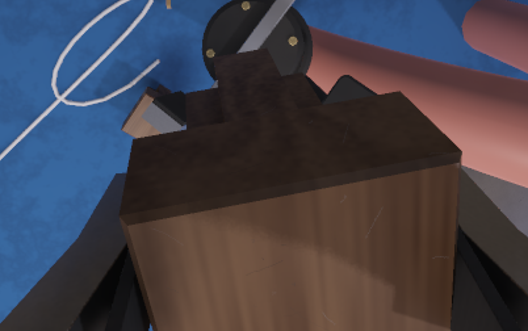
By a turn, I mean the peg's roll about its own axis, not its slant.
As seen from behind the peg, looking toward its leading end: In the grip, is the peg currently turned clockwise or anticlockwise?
Anticlockwise
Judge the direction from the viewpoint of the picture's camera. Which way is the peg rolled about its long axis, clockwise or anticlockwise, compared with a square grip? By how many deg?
Anticlockwise, 6°
